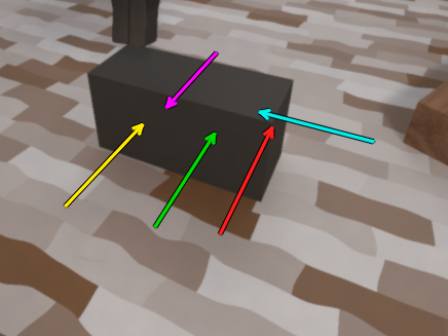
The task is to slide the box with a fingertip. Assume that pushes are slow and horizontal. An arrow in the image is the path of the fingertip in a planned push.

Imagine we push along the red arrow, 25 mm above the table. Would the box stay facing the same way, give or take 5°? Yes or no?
No
